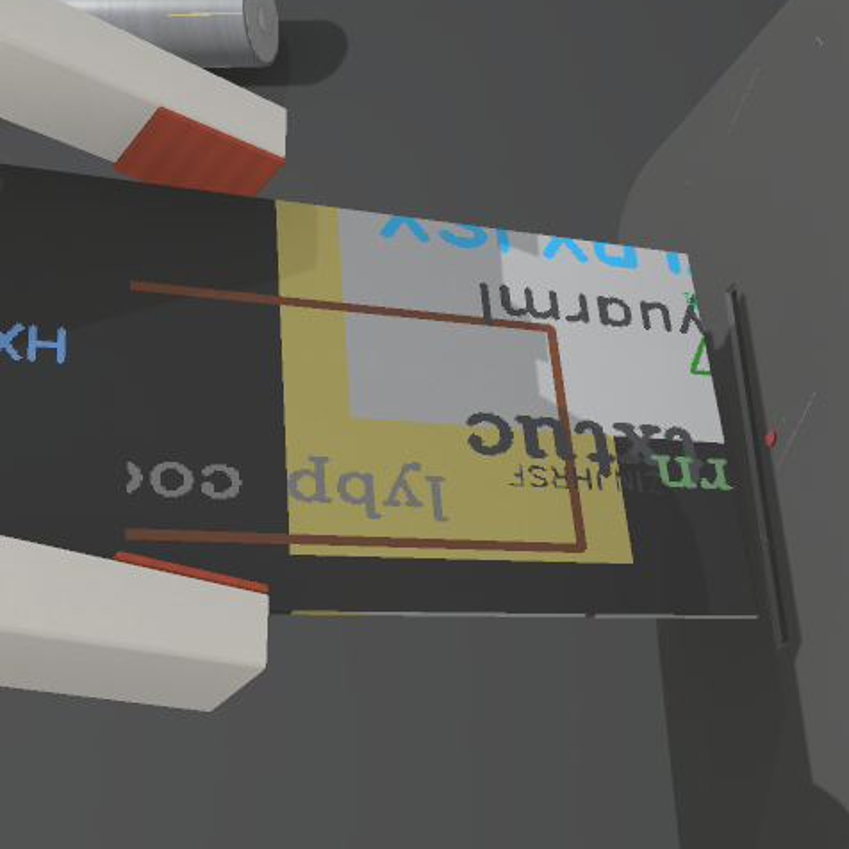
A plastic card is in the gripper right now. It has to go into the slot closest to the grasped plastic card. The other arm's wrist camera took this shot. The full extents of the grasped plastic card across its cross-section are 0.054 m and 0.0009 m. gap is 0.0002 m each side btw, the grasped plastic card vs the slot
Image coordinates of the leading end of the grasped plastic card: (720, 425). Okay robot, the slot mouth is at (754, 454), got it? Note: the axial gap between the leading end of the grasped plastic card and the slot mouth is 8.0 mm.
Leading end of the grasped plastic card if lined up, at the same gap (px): (703, 440)

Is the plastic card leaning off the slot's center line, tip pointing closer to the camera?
Yes

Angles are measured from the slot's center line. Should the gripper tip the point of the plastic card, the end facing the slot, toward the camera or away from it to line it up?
Away from it
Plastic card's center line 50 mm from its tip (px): (310, 394)
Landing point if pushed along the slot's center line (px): (771, 439)
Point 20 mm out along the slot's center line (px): (623, 419)

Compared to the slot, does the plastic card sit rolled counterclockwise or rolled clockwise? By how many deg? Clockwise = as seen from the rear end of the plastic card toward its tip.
0°

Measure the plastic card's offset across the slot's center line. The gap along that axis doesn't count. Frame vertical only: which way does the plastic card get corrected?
Toward the bottom

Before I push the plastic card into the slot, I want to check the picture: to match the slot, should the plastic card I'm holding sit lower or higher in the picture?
lower
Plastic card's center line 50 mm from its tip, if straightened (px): (337, 320)

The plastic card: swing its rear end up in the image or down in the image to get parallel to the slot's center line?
Up

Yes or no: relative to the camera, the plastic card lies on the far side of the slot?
No
